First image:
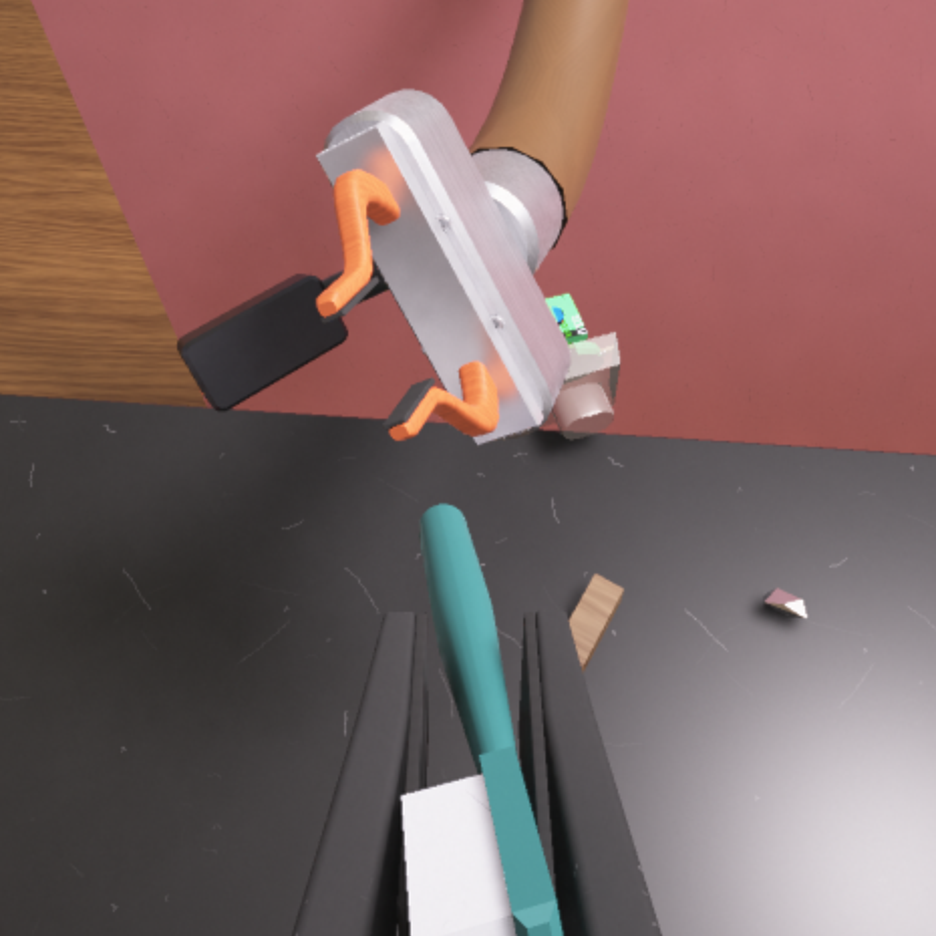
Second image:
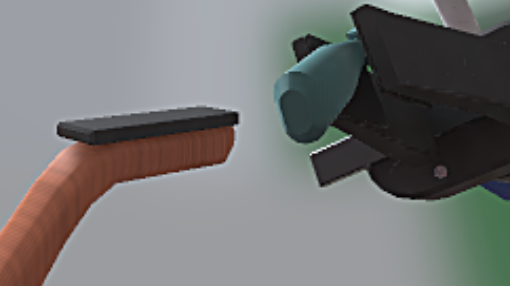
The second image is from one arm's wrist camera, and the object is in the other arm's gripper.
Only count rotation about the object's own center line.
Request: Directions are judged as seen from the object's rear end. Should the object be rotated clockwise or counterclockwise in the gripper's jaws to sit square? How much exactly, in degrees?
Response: 11 degrees clockwise
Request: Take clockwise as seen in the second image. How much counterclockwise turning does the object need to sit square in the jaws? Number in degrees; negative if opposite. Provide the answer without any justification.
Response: 11
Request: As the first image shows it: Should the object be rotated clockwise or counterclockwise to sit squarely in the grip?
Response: Clockwise
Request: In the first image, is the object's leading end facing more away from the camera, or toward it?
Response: Away
